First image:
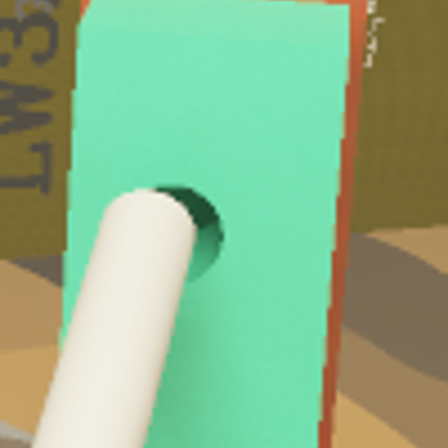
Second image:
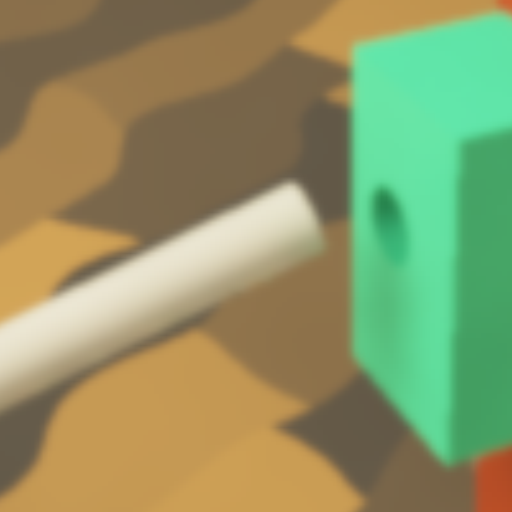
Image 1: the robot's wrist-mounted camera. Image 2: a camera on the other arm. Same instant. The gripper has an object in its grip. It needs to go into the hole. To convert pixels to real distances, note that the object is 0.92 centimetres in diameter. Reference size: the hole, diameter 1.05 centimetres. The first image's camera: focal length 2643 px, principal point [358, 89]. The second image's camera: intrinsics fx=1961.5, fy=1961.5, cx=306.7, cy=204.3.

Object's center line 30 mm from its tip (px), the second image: [88, 324]
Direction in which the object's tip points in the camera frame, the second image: [0.89, -0.44, 0.15]
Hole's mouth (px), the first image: [170, 235]
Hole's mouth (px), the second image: [389, 225]
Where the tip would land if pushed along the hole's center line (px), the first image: [156, 201]
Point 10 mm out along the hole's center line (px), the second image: [318, 244]
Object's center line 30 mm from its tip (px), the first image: [96, 416]

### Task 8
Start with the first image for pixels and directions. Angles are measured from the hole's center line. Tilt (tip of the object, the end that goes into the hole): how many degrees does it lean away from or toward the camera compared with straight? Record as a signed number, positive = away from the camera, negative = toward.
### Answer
-17°

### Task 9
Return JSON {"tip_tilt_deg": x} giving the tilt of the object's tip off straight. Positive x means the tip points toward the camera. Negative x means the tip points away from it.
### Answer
{"tip_tilt_deg": 17}
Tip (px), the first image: [148, 231]

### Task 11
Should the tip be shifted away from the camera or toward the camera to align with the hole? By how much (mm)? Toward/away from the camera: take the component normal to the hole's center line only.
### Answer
Away, 3.0 mm

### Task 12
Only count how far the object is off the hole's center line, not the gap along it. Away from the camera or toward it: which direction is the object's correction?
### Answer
Away from the camera.
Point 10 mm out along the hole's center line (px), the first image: [163, 264]
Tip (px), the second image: [307, 216]
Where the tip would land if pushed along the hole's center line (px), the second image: [384, 196]

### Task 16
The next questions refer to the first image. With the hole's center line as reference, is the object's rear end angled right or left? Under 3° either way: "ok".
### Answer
ok
